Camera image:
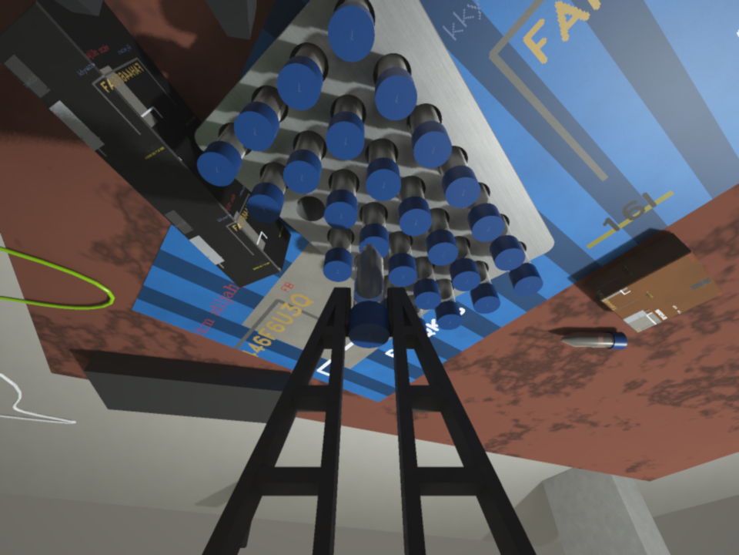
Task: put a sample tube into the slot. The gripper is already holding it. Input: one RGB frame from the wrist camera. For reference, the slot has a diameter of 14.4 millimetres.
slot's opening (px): (310, 209)
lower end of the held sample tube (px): (369, 245)
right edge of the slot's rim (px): (325, 210)
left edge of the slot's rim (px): (295, 207)
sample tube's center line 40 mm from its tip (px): (369, 318)
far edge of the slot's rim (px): (310, 221)
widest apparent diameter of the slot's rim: 30 px
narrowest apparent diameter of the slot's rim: 25 px
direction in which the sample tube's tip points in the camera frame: [0.00, -0.69, 0.72]
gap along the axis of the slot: 30 mm
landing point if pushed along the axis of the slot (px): (369, 206)
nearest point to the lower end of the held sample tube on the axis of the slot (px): (302, 247)
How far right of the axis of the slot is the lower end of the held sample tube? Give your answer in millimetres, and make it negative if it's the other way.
+28
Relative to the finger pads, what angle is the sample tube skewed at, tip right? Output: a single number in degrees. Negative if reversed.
0
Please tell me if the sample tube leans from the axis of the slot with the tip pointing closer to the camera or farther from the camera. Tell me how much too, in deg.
0°
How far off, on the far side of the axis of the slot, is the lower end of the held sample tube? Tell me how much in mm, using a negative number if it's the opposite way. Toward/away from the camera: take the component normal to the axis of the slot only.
-5
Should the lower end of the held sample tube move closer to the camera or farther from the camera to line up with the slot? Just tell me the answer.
farther
